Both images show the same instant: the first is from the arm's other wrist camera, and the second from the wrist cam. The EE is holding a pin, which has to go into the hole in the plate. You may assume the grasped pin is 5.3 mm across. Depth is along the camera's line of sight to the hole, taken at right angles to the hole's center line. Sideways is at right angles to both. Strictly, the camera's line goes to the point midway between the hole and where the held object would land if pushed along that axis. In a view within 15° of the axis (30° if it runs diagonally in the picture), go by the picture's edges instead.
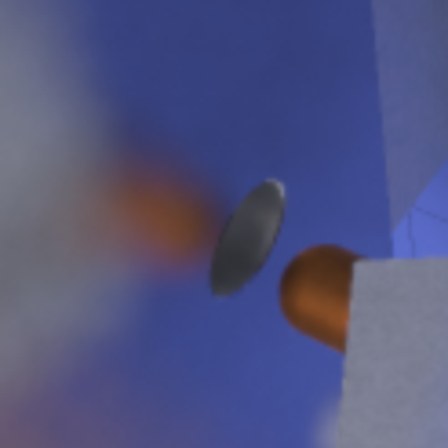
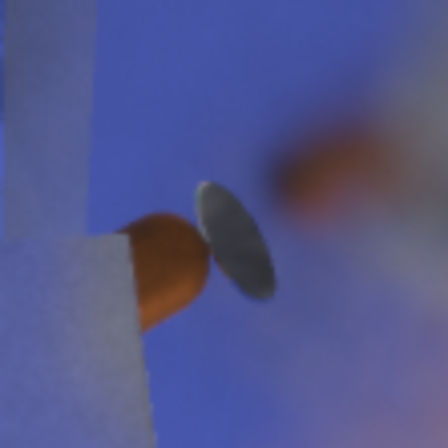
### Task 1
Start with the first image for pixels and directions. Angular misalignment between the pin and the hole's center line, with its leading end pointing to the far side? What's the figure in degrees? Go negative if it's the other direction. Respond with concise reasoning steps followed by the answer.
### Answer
Leading end at [287, 273]
10 mm back along its center line: [429, 339]
If it were straight, that would be at [429, 339]
The difference has a component of 0.0 px to the far side
At about 5.71 px/mm, that's 0.0 / 5.71 = 0.0 mm
Its rear end leans asin(0.0 / 10) = 0° that way
=> 0
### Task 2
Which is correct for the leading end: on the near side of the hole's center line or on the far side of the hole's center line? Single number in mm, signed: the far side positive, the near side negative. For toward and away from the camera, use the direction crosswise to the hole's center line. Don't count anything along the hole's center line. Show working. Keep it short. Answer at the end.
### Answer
The first image: leading end at [287, 273], hole at [248, 239]
The second image: leading end at [200, 240], hole at [234, 242]
Let g be the gap along the axis, d the offset away from the first image's camera, and s the offset downward in the first image
s ≈ 0.8 mm
In the first image it looks 3.0 mm out along the axis: 0.9 g + 0.43 d = 3.0
In the second image it looks -1.0 mm across the axis (down is positive): -0.85 d + 0.52 s = -1.0
Solving: g = 2.5 mm, d = 1.7 mm
=> 1.7
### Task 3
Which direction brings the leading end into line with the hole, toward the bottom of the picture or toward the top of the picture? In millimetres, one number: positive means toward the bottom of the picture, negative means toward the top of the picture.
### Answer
-0.8
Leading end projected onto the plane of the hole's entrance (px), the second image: [235, 219]
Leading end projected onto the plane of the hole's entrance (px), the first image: [253, 257]
